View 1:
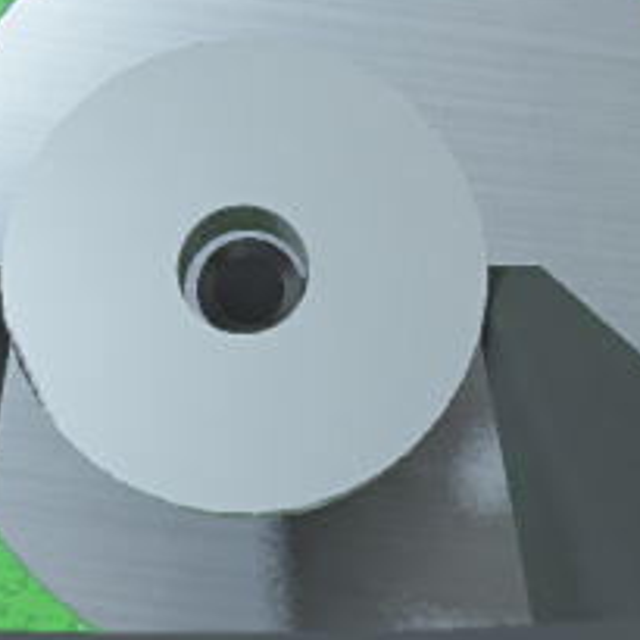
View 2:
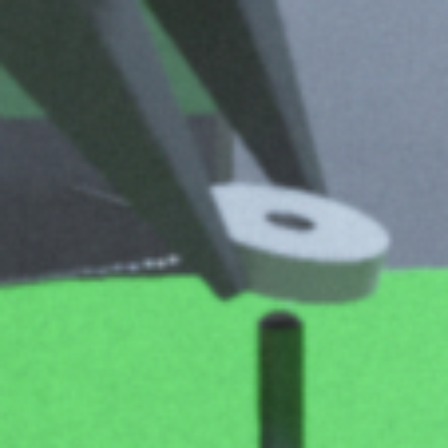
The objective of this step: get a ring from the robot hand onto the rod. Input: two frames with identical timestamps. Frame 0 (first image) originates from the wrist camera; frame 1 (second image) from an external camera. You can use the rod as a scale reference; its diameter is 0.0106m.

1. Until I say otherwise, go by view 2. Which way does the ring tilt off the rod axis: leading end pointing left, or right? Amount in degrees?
Left, 11°
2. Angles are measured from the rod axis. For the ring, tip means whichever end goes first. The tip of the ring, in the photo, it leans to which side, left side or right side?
left
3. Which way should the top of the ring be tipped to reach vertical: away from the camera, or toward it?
away
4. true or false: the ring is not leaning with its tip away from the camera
false
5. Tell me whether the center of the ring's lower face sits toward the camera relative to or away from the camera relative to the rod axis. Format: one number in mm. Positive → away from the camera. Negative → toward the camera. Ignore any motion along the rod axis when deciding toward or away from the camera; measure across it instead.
0
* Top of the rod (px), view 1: (249, 290)
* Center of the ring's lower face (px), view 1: (246, 290)
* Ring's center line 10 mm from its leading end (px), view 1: (243, 269)
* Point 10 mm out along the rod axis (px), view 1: (249, 291)
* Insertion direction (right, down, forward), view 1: [-0.06, 0.18, 0.98]
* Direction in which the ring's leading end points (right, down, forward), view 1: [-0.02, 0.37, 0.93]
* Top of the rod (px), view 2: (280, 314)
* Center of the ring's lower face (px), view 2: (280, 266)
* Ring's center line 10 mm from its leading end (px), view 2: (289, 222)
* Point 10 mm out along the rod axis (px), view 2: (279, 269)
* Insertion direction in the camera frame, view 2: [-0.02, 0.95, 0.31]
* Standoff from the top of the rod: 11 mm
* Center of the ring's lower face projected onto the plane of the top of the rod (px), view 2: (281, 314)
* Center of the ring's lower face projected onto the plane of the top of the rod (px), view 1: (246, 288)
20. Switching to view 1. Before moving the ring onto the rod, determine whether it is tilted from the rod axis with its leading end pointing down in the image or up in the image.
Down
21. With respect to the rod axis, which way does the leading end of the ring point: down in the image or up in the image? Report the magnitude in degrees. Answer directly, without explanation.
Down, 12°
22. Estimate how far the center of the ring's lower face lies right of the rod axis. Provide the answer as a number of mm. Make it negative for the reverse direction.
0
